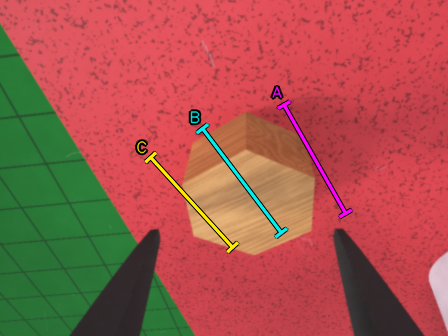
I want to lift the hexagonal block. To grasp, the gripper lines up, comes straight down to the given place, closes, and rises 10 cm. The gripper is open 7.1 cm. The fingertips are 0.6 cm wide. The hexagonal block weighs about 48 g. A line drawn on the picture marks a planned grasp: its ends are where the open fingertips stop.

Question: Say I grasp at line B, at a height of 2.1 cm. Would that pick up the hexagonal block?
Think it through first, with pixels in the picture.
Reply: Open fingertips: (202, 128) and (281, 232)
Way in: clear.
The fingers overlap it by 1.0 cm from their tips.
Width at the pads: 5.4 cm
Once gripped, the pads press on it head-on.
Weight: about 48 g
Center of mass: (250, 185), 0.1 cm horizontally from the middle of where it's gripped
The pads can hold that.
Answer: Yes.
